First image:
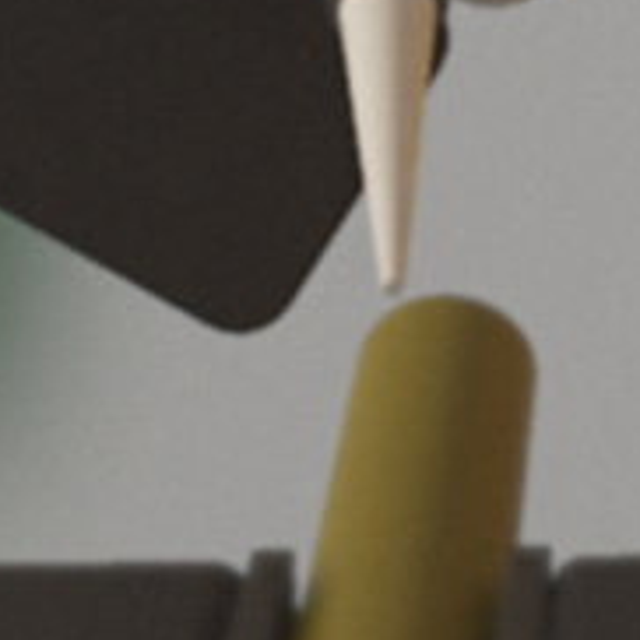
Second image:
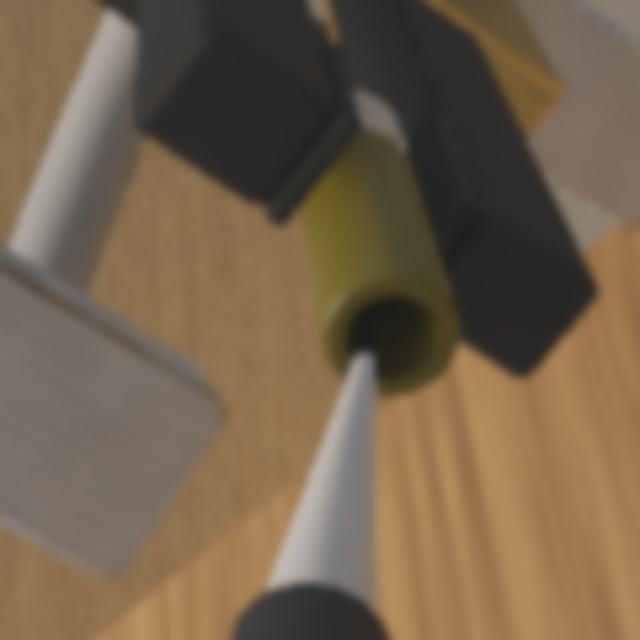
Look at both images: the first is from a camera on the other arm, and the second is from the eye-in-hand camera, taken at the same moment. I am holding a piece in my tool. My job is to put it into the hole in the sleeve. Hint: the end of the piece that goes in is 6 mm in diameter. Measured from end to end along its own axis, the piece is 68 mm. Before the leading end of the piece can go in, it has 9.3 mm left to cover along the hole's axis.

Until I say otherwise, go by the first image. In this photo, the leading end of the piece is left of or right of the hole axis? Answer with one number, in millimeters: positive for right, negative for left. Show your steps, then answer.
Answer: Leading end at (393, 287), hole at (447, 369)
Gap along the axis ≈ 9.3 mm
Pushed straight in, it lands at (373, 383)
Its miss has a component of 70.4 px left
Scale that way ≈ 19.47 px/mm
Offset = 70.4 / 19.47 = 3.6 mm
=> -3.6
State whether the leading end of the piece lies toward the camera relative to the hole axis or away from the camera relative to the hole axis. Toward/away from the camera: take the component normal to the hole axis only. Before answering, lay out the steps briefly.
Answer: The first image: leading end at (393, 287), hole at (447, 369)
The second image: leading end at (364, 362), hole at (391, 338)
Let g be the gap along the axis, d the offset away from the first image's camera, and s the offset to the right in the first image
s ≈ -3.6 mm
In the first image it looks 3.9 mm out along the axis: 0.55 g - 0.84 d - 0.02 s = 3.9
In the second image it looks -1.9 mm across the axis (right is positive): 0.61 d + 0.79 s = -1.9
Solving: g = 9.3 mm, d = 1.5 mm
=> away
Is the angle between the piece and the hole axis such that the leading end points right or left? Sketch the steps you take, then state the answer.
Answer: Leading end at (393, 287)
20 mm back along its center line: (389, 78)
If it were straight, that would be at (429, 117)
The difference has a component of 46.4 px left
At about 16.19 px/mm, that's 46.4 / 16.19 = 2.9 mm
Its rear end leans asin(2.9 / 20) = 8° that way, so its leading end points right
=> right
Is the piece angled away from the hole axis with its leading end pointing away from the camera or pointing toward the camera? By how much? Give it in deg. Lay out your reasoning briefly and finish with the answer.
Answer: Leading end at (393, 287)
20 mm back along its center line: (389, 78)
If it were straight, that would be at (429, 117)
The difference has a component of 33.8 px toward the camera
At about 14.55 px/mm, that's 33.8 / 14.55 = 2.3 mm
Its rear end leans asin(2.3 / 20) = 7° that way, so its leading end points away from the camera
=> away, 7°
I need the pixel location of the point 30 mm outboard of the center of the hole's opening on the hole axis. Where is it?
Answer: (492, 100)
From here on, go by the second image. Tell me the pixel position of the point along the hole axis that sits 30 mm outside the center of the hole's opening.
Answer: (450, 589)
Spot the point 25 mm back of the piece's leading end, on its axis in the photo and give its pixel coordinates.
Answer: (320, 606)
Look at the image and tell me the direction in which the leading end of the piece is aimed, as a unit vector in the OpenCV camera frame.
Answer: [0.13, -0.39, 0.91]
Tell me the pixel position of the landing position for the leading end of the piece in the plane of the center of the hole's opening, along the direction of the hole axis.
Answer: (352, 299)
